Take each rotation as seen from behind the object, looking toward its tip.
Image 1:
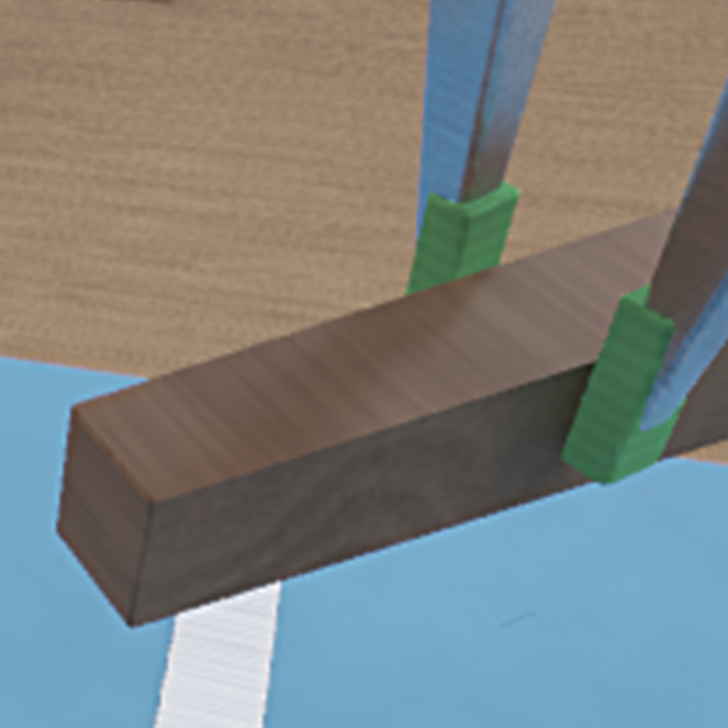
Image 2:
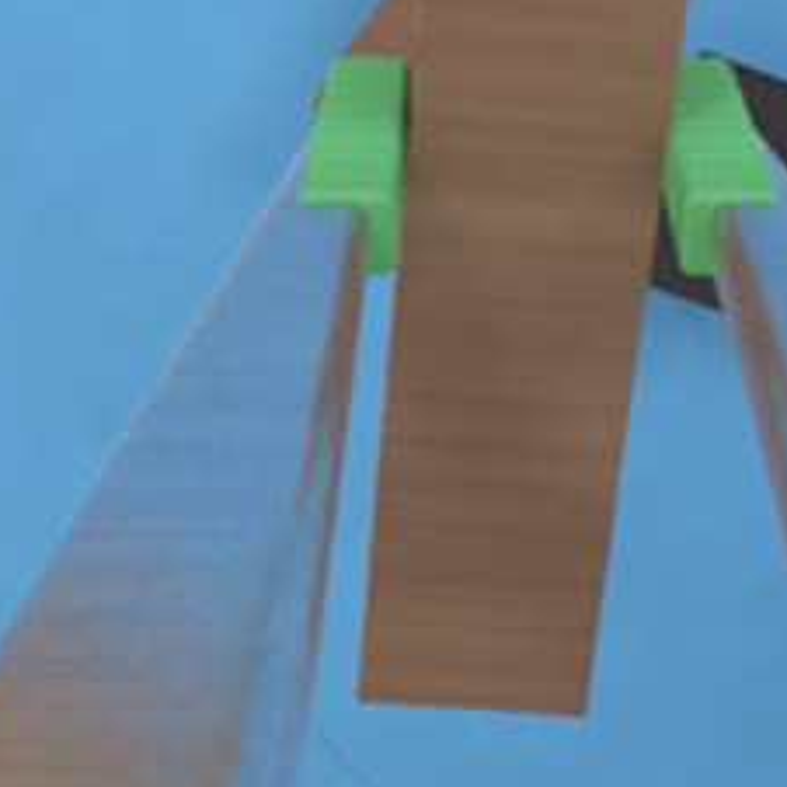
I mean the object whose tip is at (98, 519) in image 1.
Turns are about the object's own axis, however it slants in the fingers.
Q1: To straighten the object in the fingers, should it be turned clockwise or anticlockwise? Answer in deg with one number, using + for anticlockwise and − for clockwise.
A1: -1
